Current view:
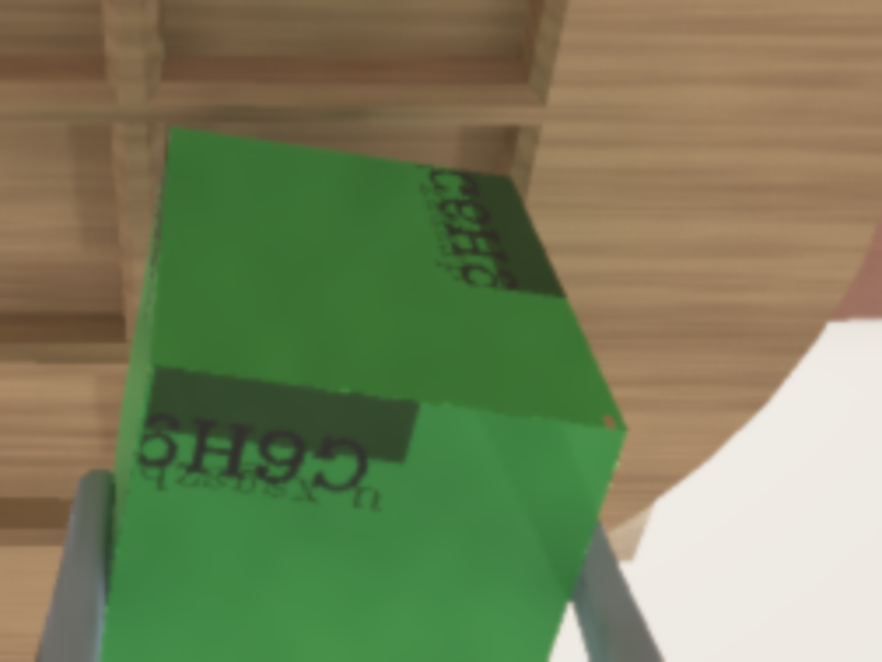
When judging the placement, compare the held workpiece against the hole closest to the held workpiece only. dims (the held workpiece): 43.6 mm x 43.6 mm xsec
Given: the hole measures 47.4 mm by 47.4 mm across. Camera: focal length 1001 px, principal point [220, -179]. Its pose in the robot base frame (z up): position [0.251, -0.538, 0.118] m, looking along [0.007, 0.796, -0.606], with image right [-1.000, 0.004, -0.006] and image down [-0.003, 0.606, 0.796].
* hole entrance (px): [333, 254]
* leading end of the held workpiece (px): [309, 295]
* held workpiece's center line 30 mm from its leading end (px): [334, 507]
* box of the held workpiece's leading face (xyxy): [121, 126, 511, 448]
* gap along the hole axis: 10.2 mm
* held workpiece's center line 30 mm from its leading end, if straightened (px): [329, 553]
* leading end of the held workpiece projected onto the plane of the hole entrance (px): [304, 230]
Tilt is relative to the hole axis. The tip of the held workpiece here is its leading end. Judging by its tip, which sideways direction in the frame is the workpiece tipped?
Left
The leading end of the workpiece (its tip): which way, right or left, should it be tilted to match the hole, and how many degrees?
Right, 2°
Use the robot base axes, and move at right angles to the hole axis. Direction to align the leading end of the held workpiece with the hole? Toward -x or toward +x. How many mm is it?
-x, 4.4 mm
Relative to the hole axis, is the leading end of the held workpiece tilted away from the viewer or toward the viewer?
away
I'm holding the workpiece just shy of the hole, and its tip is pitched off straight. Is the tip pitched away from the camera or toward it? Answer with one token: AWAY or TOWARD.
AWAY
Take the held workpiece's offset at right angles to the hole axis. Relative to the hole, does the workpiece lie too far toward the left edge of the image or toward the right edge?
It lies too far toward the left edge.
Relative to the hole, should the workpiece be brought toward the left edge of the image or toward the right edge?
It should be brought toward the right edge.
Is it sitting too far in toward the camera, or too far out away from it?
Too far in toward the camera
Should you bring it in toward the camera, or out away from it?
Out away from it
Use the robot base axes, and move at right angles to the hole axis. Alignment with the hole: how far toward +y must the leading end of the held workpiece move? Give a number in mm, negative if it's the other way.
4.7
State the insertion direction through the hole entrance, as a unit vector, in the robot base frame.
[0.00, 0.40, -0.92]
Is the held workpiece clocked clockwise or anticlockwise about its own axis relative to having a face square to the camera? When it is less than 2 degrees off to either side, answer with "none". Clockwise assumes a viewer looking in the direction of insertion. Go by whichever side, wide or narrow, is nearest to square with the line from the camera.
clockwise
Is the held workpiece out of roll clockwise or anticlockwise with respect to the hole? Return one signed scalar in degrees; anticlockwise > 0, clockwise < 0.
-9
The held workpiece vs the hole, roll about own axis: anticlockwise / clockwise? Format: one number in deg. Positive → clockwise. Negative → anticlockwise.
9
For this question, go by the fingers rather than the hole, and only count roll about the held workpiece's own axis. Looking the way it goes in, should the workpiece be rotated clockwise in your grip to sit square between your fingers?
No
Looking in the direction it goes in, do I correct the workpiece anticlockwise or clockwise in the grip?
anticlockwise
